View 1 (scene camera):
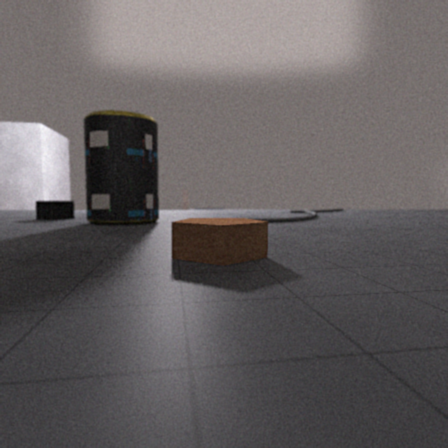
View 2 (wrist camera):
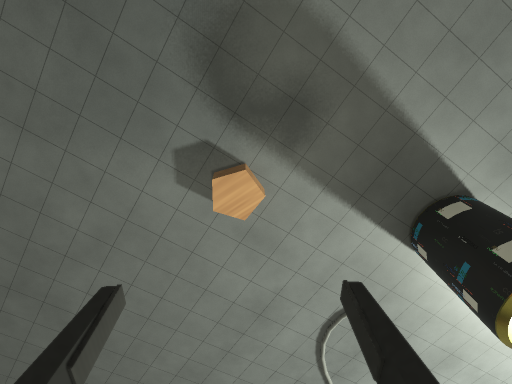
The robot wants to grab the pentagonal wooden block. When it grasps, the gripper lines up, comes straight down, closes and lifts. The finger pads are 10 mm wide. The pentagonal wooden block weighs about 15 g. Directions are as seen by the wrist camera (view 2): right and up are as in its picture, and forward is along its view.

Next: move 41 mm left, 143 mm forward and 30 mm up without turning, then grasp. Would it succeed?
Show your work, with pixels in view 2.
Open fingertips: [154, 201] and [247, 201]
Their height above the table: 5 mm
Way in: a finger hits the pentagonal wooden block at [247, 202].
Answer: No.
